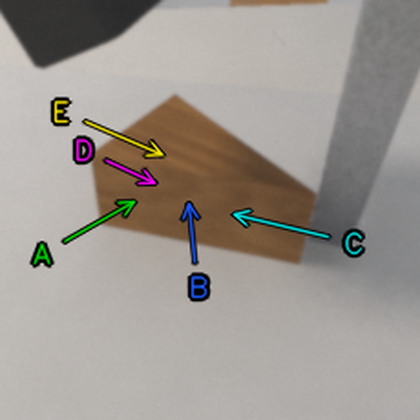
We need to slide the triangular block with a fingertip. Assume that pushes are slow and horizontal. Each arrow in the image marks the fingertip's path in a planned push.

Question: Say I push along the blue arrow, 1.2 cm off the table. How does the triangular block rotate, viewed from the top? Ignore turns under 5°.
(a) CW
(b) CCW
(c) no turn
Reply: c
